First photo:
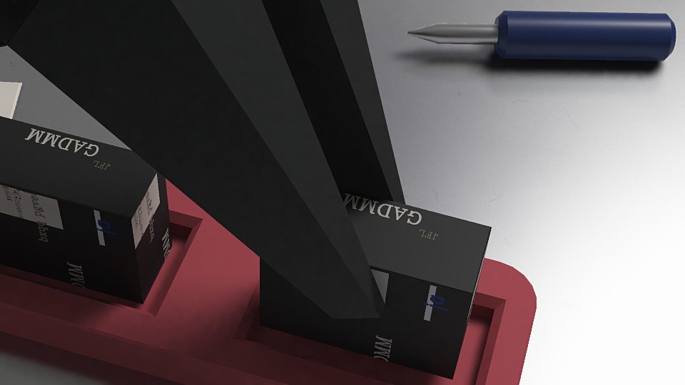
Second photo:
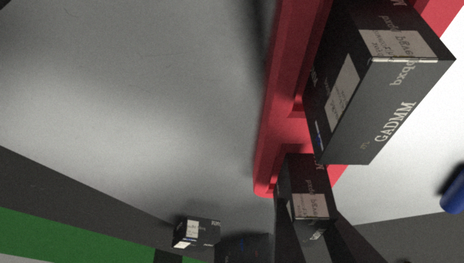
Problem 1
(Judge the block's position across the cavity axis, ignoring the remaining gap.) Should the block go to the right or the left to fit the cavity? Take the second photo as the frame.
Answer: It should go to the right.
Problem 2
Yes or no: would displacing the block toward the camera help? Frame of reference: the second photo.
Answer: No
